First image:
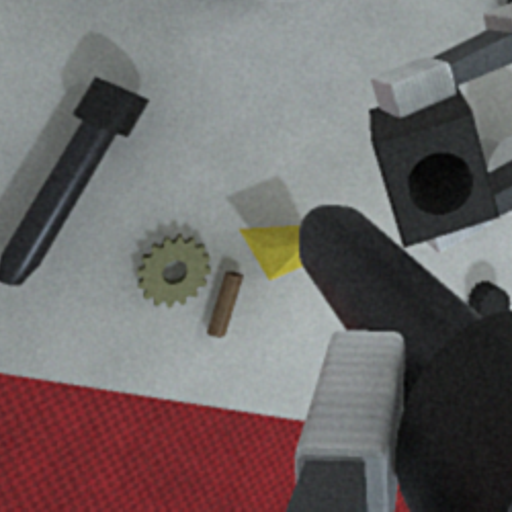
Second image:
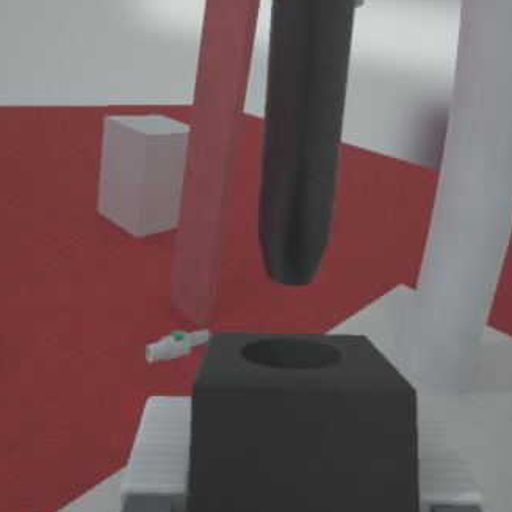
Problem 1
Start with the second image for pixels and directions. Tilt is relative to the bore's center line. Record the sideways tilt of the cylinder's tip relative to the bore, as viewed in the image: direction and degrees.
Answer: Left, 4°
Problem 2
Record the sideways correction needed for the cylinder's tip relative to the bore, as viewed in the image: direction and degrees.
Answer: Right, 4°
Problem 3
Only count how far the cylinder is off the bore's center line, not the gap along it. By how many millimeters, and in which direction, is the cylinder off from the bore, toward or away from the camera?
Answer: 33.4 mm away from the camera
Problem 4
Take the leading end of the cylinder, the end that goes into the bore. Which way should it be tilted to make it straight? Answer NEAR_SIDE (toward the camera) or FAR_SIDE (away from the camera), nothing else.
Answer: NEAR_SIDE
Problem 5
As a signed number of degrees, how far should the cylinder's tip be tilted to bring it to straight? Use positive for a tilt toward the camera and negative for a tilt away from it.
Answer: +21°
